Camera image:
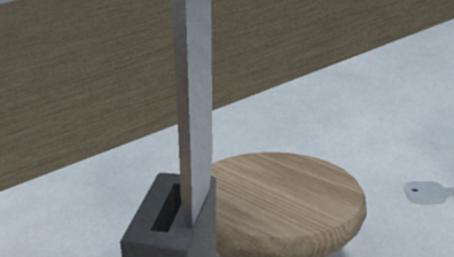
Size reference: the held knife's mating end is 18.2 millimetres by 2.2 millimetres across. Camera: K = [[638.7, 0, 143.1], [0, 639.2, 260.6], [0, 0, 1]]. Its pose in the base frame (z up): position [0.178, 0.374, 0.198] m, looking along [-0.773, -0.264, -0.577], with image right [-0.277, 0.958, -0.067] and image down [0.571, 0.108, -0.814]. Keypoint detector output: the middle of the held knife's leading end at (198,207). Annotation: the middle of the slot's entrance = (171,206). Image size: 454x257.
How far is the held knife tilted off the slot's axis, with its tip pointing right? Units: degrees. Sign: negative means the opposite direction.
0

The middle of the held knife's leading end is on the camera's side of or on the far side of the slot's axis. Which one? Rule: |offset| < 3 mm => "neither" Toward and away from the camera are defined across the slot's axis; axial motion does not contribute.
neither

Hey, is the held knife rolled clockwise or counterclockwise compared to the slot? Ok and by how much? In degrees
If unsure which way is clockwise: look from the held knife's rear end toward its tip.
clockwise, 1 degree

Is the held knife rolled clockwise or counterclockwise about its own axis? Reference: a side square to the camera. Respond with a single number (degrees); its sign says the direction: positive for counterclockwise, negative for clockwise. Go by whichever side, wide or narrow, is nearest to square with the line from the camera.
-14

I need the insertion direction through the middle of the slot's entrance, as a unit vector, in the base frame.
[0.00, 0.00, -1.00]

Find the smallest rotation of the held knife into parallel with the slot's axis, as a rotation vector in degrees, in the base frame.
[0, -1, 0]
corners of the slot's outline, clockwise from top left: (173,183), (190,184), (168,232), (149,230)
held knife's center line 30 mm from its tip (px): (194,65)
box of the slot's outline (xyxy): [149, 183, 190, 232]
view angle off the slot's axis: 59 degrees
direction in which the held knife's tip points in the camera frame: [0.07, 0.80, 0.59]
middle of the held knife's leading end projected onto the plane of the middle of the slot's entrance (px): (198,208)
